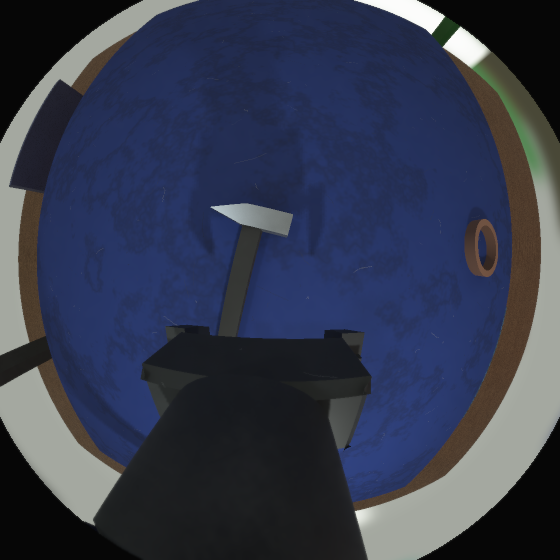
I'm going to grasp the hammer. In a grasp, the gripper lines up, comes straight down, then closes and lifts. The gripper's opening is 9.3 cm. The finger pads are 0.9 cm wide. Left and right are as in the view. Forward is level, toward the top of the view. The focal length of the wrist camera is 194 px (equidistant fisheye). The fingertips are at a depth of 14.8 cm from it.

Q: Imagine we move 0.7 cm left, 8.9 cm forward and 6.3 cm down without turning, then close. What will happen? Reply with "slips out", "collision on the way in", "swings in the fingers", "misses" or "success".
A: success

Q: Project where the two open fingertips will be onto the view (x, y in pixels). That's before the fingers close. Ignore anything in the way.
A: (220, 231) and (306, 231)

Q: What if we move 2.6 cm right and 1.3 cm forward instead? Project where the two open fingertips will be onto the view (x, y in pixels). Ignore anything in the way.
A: (238, 318) and (355, 318)

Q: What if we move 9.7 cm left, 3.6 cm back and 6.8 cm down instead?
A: (163, 333) and (228, 340)
